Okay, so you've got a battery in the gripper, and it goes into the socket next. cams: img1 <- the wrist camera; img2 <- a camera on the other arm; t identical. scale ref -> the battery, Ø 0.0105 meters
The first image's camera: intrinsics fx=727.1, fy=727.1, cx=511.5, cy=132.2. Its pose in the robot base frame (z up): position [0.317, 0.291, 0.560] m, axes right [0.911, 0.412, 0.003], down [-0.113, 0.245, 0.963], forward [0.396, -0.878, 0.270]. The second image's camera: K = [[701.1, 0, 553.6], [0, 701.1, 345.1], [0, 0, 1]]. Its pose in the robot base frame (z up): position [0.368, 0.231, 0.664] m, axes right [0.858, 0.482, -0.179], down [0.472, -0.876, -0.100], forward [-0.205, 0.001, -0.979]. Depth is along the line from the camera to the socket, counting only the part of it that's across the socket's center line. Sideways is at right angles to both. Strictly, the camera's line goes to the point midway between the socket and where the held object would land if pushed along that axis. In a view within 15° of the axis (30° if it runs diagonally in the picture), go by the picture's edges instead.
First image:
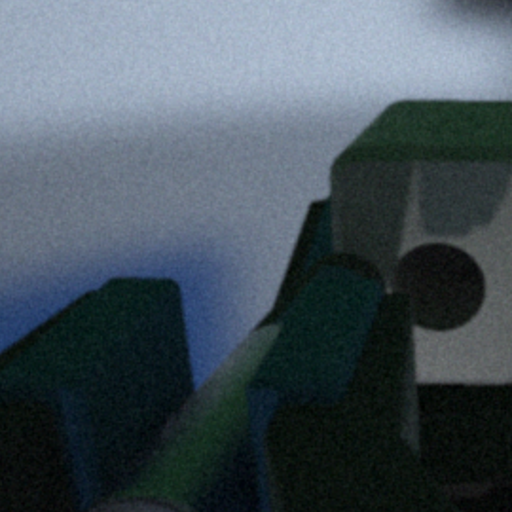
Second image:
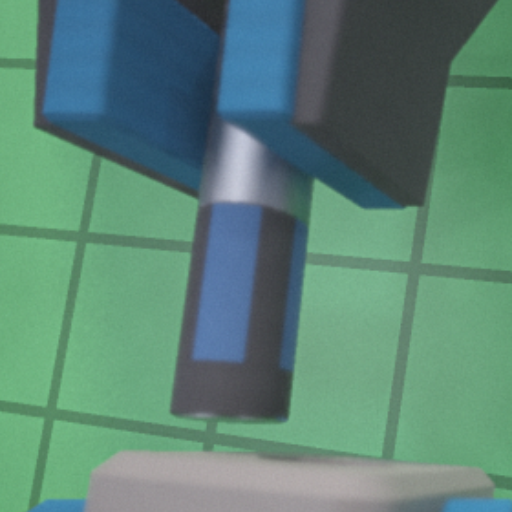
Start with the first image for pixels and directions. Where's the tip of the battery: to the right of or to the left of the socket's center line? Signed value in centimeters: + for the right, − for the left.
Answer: -1.04

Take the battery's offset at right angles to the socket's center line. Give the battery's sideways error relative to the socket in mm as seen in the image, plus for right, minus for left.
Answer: -10.4 mm

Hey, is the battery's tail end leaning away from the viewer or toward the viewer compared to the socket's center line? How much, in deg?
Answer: Toward, 1°

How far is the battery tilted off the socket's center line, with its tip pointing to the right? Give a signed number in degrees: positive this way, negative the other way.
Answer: 3

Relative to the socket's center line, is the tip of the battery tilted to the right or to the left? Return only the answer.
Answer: Right
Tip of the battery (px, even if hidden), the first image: (345, 291)
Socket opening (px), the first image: (437, 287)
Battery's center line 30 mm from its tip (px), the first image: (240, 436)
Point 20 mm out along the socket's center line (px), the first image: (414, 373)
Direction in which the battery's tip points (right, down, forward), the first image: [0.07, -0.19, 0.98]
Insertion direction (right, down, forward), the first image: [0.02, -0.22, 0.98]
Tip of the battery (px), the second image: (230, 420)
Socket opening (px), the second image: (327, 461)
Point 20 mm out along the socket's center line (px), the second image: (352, 250)
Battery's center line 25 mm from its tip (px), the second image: (260, 176)
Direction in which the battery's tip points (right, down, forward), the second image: [-0.04, 0.98, -0.18]
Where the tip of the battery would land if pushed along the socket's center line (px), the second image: (225, 452)
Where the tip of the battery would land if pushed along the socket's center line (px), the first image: (351, 280)

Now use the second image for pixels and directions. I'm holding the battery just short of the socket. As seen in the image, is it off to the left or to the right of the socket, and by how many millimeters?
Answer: To the left, 8.9 mm

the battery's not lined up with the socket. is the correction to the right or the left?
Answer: to the right
